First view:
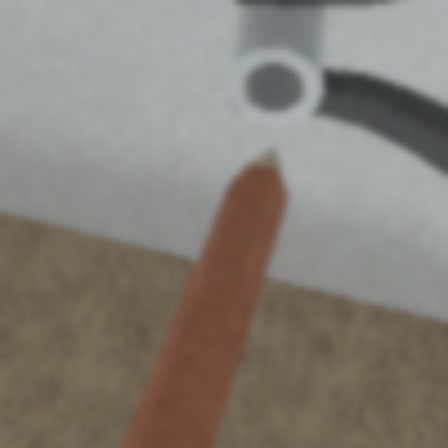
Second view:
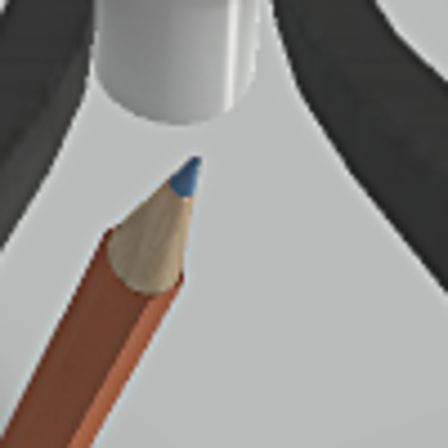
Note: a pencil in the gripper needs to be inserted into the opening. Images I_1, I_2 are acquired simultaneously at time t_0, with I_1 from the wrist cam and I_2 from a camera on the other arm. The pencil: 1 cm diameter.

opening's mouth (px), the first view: (273, 88)
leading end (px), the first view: (273, 150)
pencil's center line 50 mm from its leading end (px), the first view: (229, 272)
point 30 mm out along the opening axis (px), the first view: (262, 192)
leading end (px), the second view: (196, 160)
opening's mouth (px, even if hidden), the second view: (173, 56)
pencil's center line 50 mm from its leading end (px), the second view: (67, 400)
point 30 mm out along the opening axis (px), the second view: (163, 248)
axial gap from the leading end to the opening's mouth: 14.4 mm
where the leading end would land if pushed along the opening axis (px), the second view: (202, 63)
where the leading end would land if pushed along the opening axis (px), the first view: (278, 102)
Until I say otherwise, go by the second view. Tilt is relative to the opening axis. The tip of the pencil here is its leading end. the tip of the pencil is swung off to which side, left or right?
right
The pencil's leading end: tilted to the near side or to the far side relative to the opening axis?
near side
